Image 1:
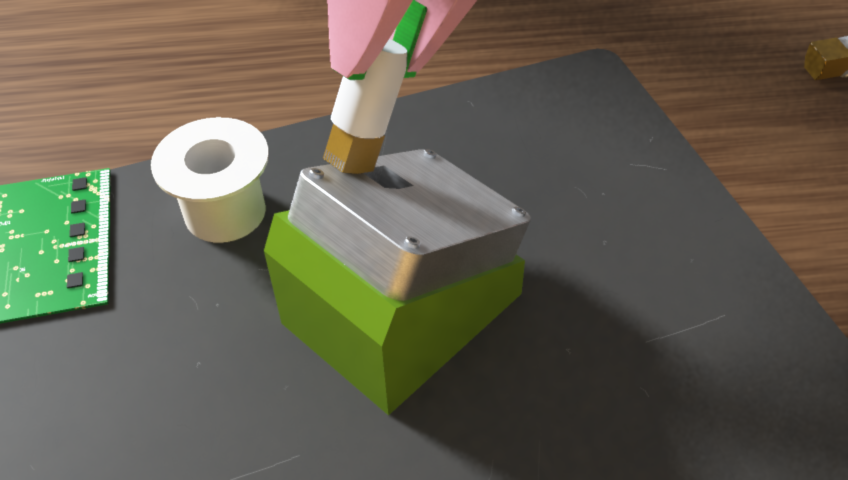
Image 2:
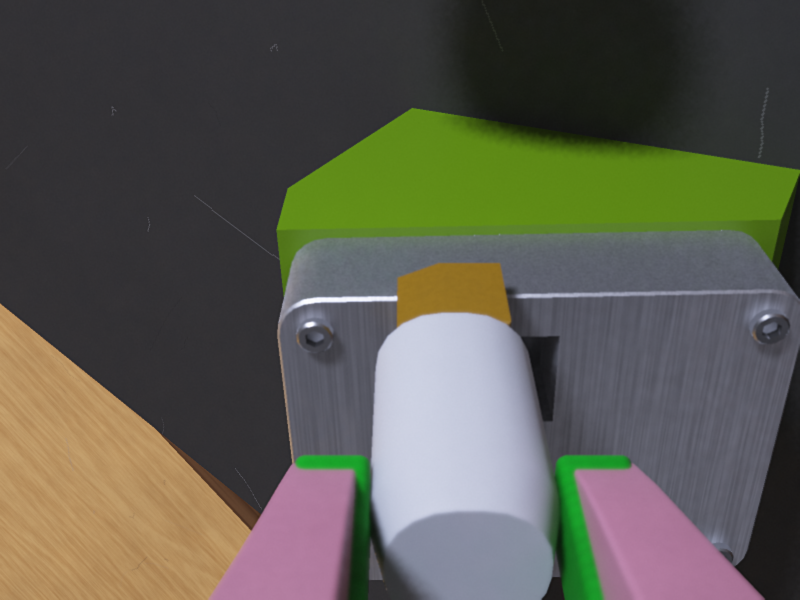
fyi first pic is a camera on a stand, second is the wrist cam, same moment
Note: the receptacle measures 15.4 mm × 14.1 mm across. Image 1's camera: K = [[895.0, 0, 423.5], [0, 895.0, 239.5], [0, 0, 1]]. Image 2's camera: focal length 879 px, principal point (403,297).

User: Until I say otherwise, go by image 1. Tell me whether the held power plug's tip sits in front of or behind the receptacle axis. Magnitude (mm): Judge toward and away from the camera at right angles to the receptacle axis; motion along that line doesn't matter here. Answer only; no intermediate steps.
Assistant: 0.3 mm behind
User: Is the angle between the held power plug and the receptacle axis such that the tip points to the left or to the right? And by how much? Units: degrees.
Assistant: 0 deg
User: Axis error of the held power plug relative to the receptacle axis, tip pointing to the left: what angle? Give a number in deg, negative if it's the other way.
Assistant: 0
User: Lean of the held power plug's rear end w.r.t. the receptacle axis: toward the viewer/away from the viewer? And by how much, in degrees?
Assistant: 0 deg
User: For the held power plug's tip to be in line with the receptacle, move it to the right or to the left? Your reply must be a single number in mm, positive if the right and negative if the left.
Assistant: 15.4
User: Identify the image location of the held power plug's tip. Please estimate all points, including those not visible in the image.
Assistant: (346,163)
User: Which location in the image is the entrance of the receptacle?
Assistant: (386,177)
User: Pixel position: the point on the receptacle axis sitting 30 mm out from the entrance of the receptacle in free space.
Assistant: (412,102)
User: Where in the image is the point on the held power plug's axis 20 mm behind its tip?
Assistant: (361,113)
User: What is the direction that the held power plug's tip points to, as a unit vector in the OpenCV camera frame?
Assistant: [-0.31, 0.84, 0.45]
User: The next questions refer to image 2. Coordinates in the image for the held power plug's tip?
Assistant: (447,309)
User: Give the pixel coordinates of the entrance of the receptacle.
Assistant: (507,380)
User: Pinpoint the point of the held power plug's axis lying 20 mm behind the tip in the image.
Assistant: (454,399)
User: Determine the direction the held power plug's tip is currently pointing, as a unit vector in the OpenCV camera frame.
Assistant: [0.00, -0.52, 0.85]
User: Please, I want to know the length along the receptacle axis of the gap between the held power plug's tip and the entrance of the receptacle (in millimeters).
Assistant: 0.2
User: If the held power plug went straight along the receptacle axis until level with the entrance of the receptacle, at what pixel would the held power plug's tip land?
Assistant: (447,309)
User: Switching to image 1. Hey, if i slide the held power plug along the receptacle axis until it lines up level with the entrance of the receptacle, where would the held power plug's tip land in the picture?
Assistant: (345,164)
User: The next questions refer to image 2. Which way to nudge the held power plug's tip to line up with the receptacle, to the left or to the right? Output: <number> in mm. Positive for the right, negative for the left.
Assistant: 7.2
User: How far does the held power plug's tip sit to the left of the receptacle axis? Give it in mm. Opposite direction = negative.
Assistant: 7.2
